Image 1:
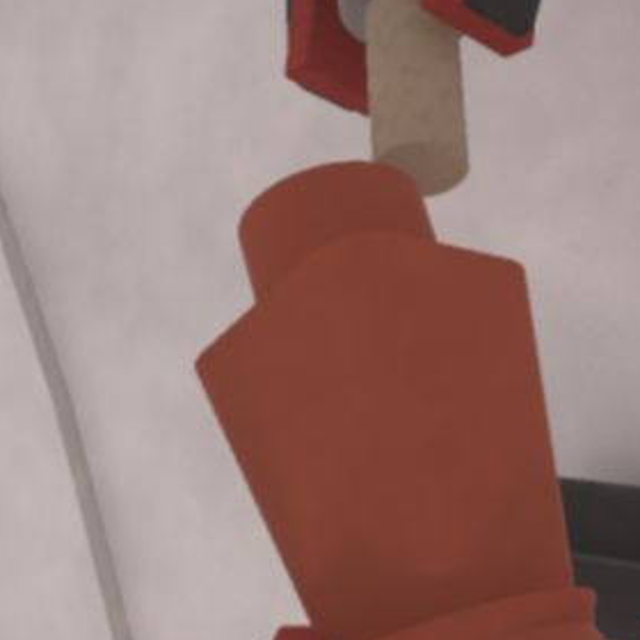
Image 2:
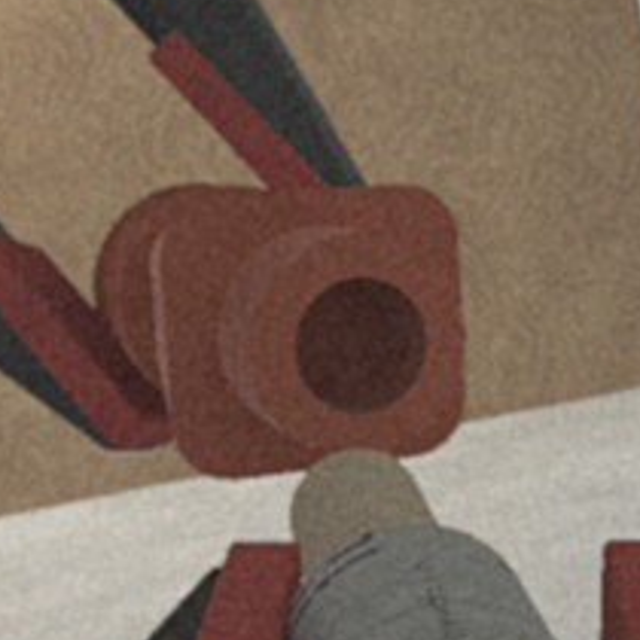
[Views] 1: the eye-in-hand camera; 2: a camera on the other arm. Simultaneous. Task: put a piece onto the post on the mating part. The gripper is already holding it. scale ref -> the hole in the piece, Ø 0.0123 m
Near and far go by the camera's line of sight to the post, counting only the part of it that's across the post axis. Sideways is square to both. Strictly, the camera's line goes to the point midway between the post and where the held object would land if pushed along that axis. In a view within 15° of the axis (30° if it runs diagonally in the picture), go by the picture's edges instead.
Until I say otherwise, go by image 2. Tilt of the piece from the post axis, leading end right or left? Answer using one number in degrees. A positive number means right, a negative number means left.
12

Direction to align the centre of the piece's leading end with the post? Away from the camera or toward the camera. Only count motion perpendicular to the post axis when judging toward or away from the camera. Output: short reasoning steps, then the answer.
Image 2: leading end at (361, 345), post at (355, 508)
Image 1: leading end at (330, 216), post at (421, 174)
Let g be the gap along the axis, d the offset away from image 2's camera, and s the offset to the right in image 2
s ≈ 6.5 mm
In image 2 it looks 13.2 mm out along the axis: 0.41 g - 0.91 d + 0.06 s = 13.2
In image 1 it looks 3.9 mm out along the axis: 0.84 g + 0.49 d + 0.22 s = 3.9
Solving: g = 8.8 mm, d = -10.1 mm
So: away

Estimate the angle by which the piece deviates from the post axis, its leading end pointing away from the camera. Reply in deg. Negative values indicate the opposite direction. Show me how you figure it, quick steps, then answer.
Leading end at (361, 345)
50 mm back along its center line: (233, 299)
If it were straight, that would be at (297, 230)
The difference has a component of 33.5 px away from the camera
At about 8.05 px/mm, that's 33.5 / 8.05 = 4.2 mm
Its tail end leans asin(4.2 / 50) = 5° that way, so its leading end points toward the camera
So: -5

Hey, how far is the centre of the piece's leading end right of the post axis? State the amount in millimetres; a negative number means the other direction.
6.5

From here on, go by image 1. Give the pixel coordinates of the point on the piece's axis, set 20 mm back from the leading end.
(379, 379)

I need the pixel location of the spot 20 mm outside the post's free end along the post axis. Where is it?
(430, 330)

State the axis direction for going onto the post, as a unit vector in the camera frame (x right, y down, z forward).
[-0.08, -0.94, 0.33]

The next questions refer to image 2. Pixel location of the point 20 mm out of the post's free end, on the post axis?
(324, 430)

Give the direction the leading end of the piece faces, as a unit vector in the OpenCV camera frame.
[0.36, 0.09, -0.93]

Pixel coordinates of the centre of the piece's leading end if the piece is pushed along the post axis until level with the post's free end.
(378, 374)

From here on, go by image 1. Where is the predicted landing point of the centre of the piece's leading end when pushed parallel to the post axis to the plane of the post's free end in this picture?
(328, 146)

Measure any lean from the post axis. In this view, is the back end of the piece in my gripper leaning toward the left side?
No

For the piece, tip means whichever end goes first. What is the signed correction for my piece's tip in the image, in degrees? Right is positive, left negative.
13°
